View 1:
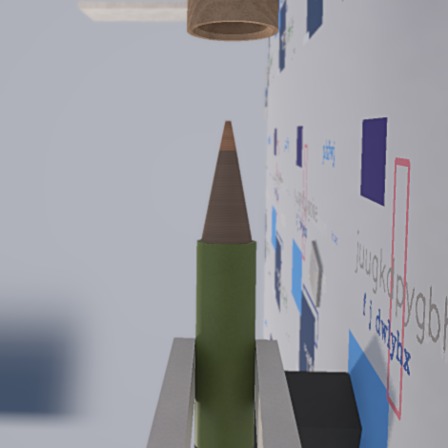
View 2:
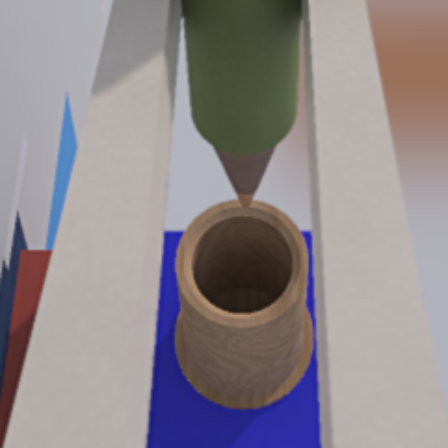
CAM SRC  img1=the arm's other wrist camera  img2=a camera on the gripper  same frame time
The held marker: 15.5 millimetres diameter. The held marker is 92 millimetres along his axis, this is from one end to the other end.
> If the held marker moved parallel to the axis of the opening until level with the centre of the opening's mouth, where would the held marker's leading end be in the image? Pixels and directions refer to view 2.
[247, 261]

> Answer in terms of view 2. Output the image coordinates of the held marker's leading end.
[245, 203]

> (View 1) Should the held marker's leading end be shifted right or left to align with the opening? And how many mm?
0.8 mm right

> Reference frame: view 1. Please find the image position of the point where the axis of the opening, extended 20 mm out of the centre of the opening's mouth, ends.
[231, 109]

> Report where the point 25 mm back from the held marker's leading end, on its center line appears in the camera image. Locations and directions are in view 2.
[244, 126]

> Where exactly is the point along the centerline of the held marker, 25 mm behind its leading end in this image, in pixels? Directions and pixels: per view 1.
[226, 217]

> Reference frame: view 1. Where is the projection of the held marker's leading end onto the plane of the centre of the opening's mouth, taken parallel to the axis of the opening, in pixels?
[229, 31]

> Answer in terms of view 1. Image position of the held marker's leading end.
[228, 120]

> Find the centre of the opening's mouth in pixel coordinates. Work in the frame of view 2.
[242, 260]

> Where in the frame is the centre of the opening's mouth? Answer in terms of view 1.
[232, 31]

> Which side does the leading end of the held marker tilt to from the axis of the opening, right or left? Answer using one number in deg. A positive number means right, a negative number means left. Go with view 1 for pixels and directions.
0

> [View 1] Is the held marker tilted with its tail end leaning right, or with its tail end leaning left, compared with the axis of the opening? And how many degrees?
0°

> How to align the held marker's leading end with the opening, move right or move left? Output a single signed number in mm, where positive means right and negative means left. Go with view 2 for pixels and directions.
-0.8

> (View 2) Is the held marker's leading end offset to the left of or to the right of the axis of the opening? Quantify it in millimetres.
0.8 mm right

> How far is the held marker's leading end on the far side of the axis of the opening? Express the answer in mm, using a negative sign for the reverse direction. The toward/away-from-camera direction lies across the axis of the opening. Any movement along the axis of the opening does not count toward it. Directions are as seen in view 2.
-0.1
